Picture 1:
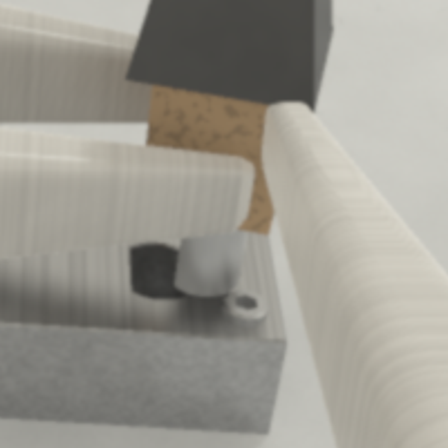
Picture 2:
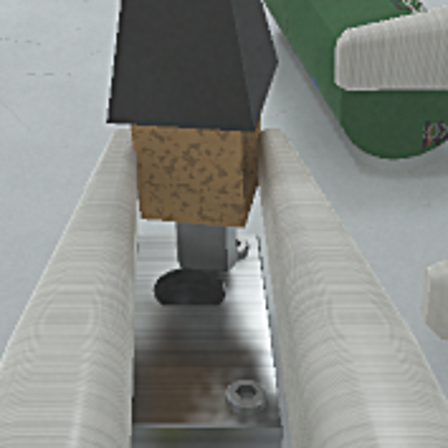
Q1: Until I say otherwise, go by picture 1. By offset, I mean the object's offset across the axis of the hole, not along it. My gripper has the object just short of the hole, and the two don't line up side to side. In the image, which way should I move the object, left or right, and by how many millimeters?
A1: Left, 6.2 mm
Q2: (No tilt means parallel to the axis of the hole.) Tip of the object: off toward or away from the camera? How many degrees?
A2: Toward, 4°
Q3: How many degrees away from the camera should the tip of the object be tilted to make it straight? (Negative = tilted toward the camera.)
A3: 4°
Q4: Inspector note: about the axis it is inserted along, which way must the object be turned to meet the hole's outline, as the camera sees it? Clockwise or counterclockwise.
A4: counterclockwise
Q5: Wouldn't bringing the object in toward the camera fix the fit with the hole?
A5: No
